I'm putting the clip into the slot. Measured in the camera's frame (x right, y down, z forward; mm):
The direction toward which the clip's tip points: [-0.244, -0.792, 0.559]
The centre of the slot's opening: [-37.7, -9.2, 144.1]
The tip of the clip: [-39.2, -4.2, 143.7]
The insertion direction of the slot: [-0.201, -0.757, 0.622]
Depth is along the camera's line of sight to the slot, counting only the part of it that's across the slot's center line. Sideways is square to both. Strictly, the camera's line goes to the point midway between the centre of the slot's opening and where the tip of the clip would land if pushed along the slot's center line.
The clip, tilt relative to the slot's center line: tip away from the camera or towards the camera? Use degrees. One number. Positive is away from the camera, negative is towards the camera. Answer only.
-4

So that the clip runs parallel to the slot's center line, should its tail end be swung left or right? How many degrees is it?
Left, 3 degrees

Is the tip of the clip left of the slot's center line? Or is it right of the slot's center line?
Left

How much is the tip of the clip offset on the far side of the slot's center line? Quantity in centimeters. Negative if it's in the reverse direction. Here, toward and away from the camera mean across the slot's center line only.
0.32
